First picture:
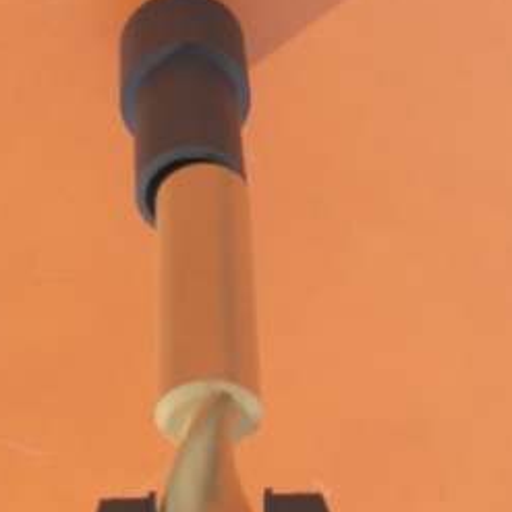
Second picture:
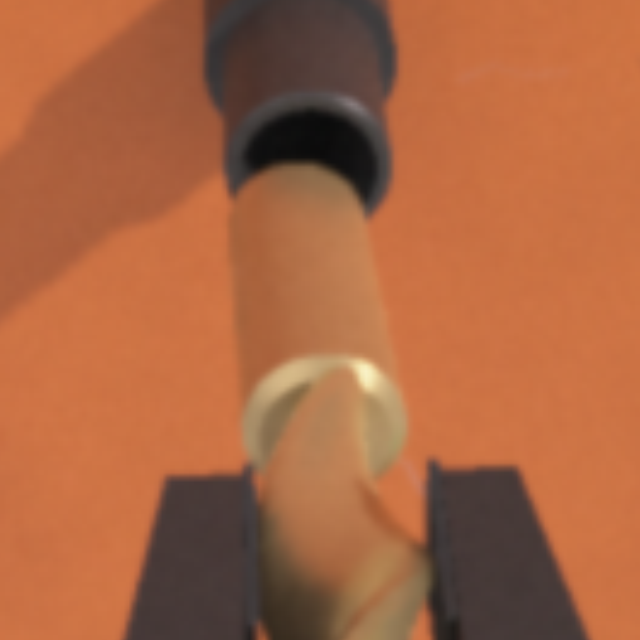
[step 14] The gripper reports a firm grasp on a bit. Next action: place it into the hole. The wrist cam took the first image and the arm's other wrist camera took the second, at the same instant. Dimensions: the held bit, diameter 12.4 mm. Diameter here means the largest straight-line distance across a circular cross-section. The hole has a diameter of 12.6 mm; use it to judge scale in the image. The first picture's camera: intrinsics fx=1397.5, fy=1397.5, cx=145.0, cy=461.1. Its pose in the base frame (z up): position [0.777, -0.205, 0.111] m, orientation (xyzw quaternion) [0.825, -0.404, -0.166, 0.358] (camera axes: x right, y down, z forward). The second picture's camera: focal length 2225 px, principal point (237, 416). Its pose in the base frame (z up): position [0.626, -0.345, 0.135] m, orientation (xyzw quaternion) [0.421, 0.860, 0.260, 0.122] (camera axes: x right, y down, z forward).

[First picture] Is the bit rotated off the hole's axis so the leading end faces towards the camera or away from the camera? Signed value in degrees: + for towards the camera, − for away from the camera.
4.8
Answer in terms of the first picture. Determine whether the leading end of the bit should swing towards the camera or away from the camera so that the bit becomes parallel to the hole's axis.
Away
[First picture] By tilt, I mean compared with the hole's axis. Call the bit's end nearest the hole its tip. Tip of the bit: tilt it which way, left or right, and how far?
1.8° to the left
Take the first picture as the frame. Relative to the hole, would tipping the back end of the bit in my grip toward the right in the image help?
Yes
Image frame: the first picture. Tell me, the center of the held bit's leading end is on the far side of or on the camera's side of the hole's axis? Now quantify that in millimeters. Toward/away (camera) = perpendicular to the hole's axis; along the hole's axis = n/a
Camera's side, 3.0 mm
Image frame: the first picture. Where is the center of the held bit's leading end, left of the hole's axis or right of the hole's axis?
Right
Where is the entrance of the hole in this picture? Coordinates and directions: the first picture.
(191, 196)
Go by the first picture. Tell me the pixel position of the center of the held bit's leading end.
(203, 194)
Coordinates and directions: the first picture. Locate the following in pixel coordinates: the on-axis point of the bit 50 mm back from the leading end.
(210, 496)
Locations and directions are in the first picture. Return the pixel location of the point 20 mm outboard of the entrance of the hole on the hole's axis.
(197, 290)
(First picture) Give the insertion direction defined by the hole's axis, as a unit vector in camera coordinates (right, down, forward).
[-0.02, -0.72, 0.69]
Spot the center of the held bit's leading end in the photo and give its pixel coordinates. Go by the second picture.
(294, 223)
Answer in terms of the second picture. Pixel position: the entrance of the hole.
(308, 171)
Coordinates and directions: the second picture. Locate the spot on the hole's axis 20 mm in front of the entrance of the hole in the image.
(317, 281)
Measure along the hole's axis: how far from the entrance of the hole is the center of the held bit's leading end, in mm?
4.0 mm
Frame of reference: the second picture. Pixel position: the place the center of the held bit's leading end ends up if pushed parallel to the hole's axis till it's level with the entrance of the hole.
(293, 201)
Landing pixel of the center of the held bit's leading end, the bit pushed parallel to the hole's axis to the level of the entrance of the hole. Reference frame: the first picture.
(202, 177)
